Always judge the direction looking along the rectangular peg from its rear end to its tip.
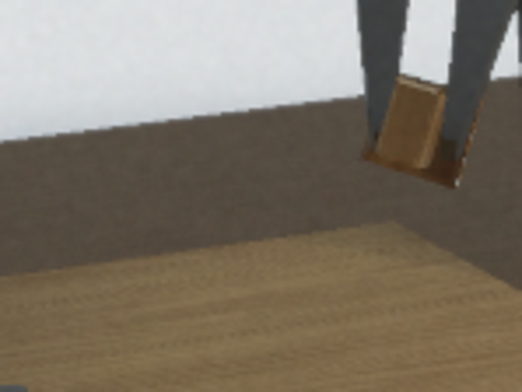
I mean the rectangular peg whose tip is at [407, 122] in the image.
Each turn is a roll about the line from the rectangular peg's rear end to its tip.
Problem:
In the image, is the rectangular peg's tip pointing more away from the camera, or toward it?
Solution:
Toward
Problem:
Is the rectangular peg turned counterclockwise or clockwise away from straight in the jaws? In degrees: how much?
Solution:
Counterclockwise, 11.1°
